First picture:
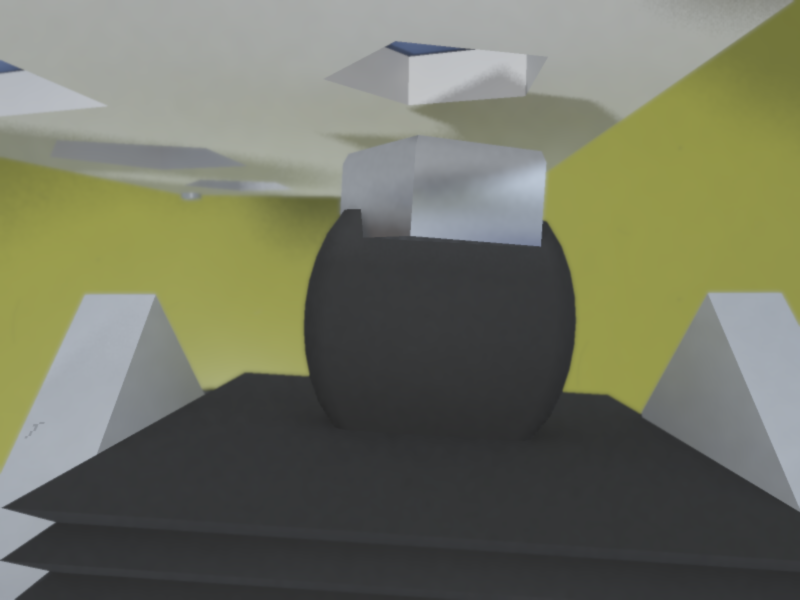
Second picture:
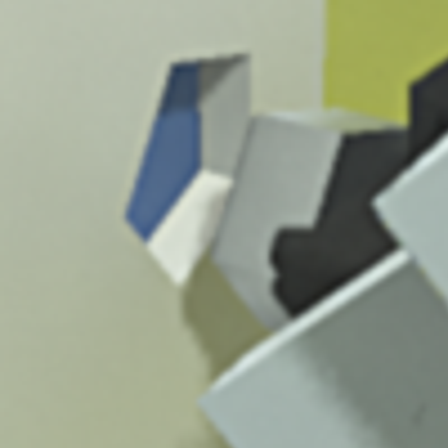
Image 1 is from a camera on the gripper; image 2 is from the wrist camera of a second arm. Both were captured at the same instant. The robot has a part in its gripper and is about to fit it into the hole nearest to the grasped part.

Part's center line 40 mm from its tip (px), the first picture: (426, 516)
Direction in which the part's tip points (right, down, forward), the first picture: [0.06, -1.00, -0.04]
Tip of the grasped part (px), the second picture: (275, 207)
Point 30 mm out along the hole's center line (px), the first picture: (433, 364)
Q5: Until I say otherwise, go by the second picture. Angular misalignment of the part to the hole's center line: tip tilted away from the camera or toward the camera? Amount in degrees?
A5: Away, 4°
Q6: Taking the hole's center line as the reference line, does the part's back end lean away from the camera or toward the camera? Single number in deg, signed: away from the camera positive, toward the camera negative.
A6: -4
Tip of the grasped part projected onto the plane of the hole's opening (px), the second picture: (204, 187)
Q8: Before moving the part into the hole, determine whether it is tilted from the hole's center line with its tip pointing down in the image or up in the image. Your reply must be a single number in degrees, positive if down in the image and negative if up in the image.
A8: +1
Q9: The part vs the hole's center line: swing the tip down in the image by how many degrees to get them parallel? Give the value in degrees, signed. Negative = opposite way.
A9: -1
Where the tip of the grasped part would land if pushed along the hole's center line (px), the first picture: (449, 87)
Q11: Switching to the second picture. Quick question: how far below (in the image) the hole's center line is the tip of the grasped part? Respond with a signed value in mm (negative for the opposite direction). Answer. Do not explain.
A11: +2.1
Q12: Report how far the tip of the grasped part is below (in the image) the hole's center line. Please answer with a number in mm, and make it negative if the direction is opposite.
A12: +2.1
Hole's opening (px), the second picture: (197, 161)
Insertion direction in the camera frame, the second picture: [-0.89, -0.28, 0.35]
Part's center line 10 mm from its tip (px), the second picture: (368, 232)
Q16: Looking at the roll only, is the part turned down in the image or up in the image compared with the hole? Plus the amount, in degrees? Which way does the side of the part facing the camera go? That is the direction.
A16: Up, 2°
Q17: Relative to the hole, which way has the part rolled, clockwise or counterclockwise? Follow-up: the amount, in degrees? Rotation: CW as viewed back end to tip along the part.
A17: Clockwise, 2°
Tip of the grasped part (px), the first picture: (448, 159)
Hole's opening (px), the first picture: (439, 78)
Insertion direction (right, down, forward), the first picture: [0.01, -1.00, -0.09]
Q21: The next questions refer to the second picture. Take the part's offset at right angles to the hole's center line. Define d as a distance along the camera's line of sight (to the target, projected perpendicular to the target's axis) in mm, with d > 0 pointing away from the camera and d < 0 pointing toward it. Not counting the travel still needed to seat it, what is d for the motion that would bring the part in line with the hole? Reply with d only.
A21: -2.7
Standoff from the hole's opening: 7.7 mm
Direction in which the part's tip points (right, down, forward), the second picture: [-0.87, -0.25, 0.41]
